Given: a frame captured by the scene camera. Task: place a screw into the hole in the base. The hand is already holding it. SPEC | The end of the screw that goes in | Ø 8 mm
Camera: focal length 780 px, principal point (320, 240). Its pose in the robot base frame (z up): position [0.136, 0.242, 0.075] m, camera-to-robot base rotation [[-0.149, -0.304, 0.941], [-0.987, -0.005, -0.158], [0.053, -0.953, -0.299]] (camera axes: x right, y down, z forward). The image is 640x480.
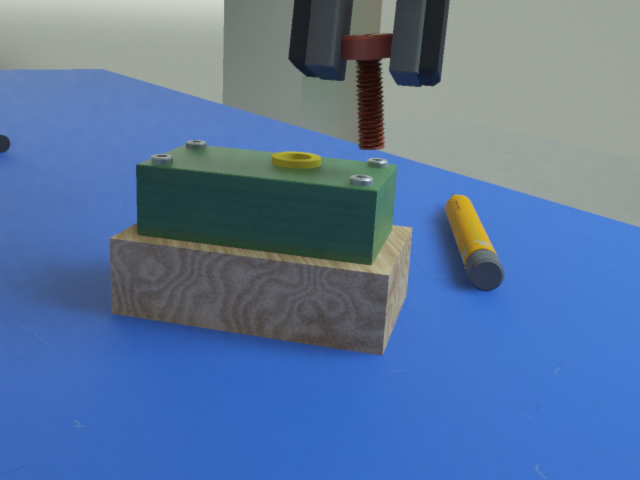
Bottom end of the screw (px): (371, 147)
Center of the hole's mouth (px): (296, 156)
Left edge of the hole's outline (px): (281, 155)
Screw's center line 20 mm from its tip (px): (369, 76)
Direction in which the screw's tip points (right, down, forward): [0.05, 0.96, 0.28]
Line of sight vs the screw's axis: 80.1°
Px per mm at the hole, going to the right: 3.3
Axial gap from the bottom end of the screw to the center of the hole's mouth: 5.9 mm
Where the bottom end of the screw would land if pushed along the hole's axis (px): (370, 167)
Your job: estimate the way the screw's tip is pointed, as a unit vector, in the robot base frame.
[-0.03, -0.10, -0.99]
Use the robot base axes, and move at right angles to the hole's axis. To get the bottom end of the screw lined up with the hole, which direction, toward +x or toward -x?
+x
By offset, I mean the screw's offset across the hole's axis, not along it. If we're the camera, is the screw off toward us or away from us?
toward us
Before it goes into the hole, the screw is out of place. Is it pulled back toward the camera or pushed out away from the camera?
Pulled back
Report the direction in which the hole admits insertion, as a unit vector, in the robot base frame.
[0.00, 0.00, -1.00]
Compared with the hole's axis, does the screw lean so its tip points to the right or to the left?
Right
